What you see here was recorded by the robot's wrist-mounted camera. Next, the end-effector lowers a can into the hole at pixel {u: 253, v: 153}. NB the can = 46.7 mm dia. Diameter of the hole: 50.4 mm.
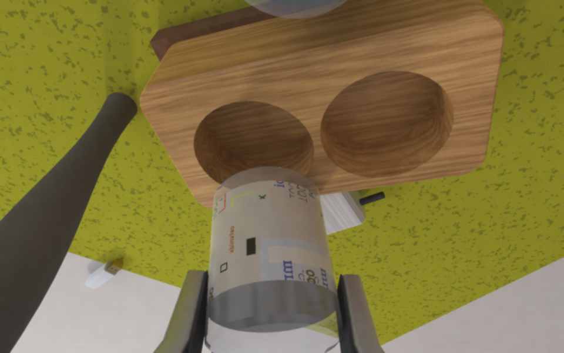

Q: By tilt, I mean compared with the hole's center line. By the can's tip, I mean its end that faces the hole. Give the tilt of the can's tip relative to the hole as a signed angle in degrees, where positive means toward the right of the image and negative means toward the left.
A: -7.5°
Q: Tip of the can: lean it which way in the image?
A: Right
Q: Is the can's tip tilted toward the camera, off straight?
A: Yes.
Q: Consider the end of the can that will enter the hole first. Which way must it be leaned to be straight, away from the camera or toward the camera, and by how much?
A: Away from the camera, 4.4°
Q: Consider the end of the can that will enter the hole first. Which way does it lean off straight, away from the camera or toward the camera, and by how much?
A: Toward the camera, 4.4°
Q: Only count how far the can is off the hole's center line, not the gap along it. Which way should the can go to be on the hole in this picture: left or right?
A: left
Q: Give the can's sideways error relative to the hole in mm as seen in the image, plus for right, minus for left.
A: +8.1 mm
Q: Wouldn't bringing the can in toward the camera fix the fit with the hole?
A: Yes
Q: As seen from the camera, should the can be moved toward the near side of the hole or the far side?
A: near
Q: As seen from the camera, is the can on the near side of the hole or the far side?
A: far
